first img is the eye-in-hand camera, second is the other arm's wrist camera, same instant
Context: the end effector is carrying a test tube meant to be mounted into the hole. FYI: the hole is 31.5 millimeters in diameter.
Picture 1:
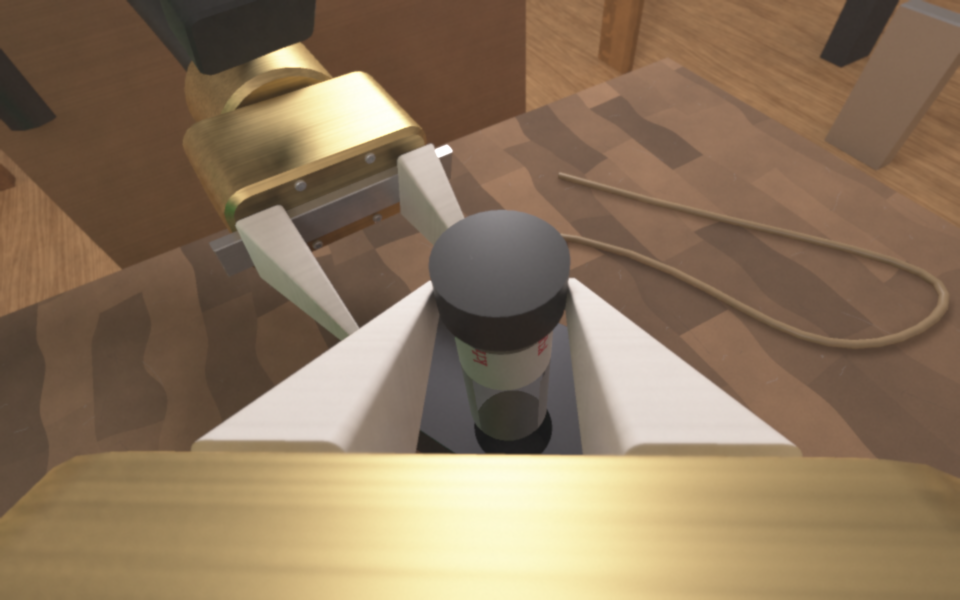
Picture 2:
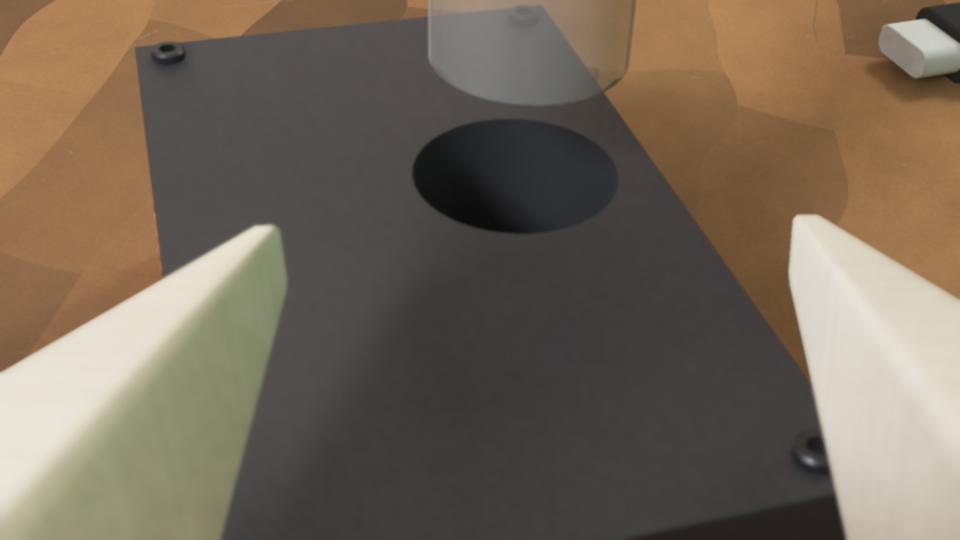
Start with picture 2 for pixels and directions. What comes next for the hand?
It's lined up and straight, so guide it straight in.

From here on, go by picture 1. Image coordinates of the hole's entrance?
(513, 425)

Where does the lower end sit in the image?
(508, 404)

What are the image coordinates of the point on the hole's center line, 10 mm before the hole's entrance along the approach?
(512, 415)

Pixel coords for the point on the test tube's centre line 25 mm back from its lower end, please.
(506, 371)

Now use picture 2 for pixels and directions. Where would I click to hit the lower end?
(528, 60)

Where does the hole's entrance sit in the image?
(515, 172)

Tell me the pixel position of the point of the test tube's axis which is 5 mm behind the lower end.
(530, 28)

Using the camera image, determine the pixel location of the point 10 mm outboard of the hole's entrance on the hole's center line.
(518, 115)

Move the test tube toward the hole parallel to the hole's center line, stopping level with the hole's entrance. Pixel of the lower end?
(521, 176)

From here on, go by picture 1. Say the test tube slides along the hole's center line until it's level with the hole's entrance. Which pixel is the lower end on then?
(509, 425)

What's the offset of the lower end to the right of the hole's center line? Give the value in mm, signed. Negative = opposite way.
-1.4
